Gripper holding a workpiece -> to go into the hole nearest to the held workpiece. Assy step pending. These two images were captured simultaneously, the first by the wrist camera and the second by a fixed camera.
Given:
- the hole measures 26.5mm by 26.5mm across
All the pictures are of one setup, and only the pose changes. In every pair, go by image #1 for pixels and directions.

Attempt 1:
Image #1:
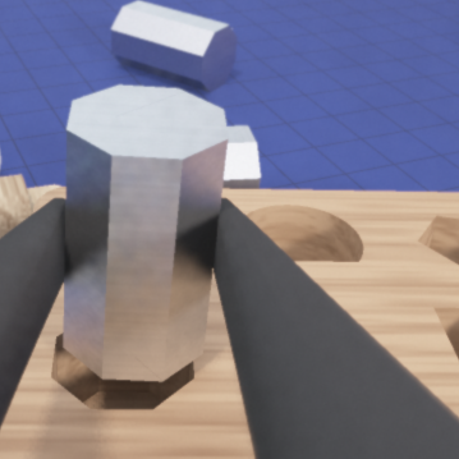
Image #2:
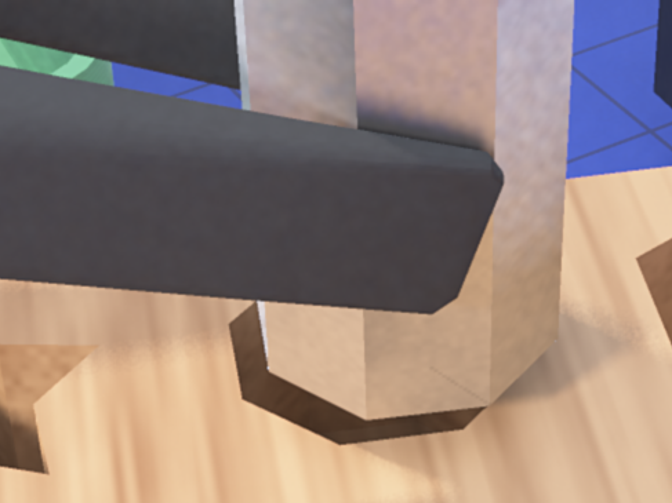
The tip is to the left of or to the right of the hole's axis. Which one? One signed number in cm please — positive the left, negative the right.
-0.19
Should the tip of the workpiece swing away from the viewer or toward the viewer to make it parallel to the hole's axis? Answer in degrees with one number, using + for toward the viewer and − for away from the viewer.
0
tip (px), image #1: [134, 331]
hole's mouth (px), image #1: [123, 356]
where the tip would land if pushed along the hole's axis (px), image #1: [133, 348]
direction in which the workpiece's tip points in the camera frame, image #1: [-0.07, 0.88, 0.46]

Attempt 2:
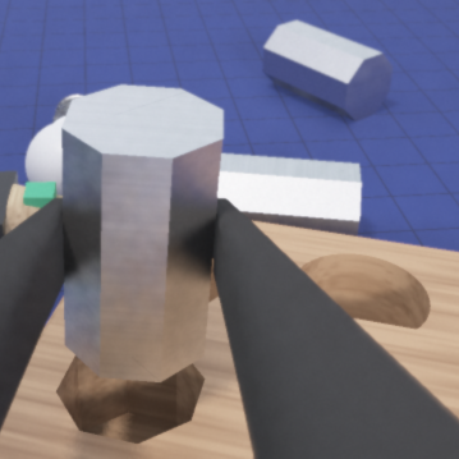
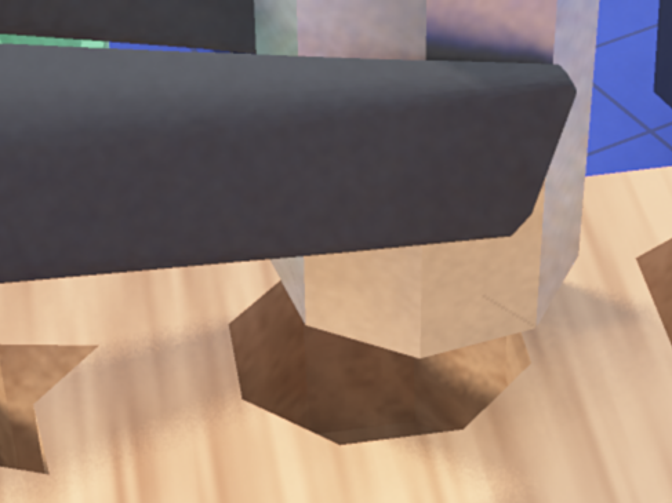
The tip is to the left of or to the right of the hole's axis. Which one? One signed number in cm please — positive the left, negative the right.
-0.13
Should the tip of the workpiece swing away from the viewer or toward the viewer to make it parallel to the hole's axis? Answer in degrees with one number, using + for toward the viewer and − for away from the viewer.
0
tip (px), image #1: [136, 331]
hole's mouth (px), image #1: [131, 385]
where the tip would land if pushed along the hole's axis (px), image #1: [137, 369]
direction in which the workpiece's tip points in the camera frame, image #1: [-0.04, 0.89, 0.46]

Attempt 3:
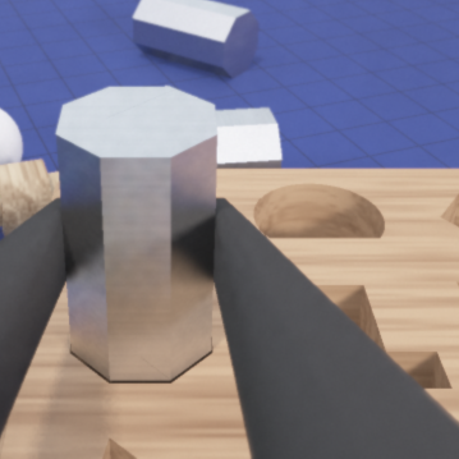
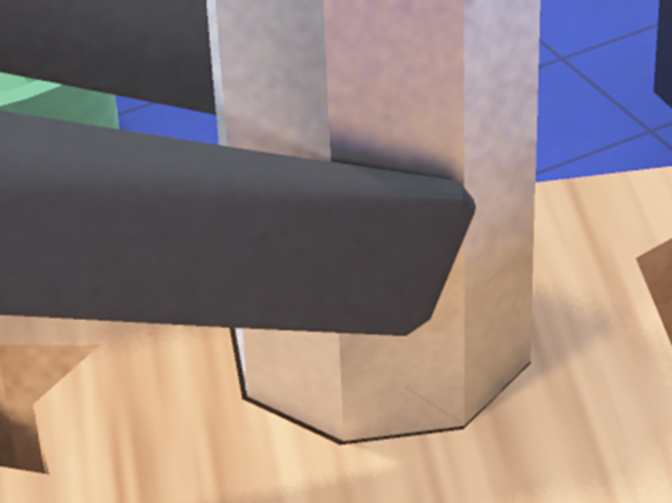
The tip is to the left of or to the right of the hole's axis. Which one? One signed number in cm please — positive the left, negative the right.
0.00
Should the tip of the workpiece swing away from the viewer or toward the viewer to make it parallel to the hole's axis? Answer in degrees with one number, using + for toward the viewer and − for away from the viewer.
0
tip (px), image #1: [141, 331]
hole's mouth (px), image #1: [141, 332]
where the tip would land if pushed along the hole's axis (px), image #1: [141, 331]
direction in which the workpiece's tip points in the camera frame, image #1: [0.00, 0.89, 0.47]

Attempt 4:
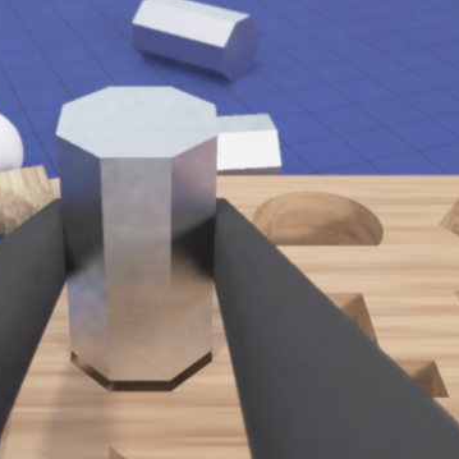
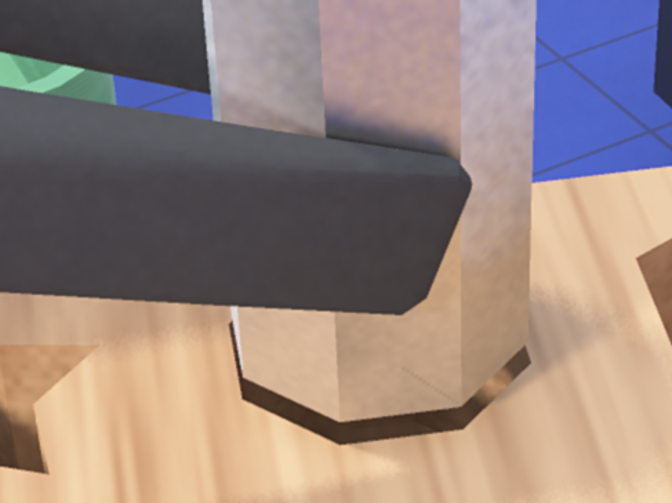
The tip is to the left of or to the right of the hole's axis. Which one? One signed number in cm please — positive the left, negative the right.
0.00
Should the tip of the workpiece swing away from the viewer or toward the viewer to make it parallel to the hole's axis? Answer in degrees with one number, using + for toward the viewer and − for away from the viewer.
0
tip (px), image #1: [141, 330]
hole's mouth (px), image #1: [141, 340]
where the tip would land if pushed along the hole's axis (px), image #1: [141, 340]
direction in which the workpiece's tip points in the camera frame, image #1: [0.00, 0.88, 0.47]
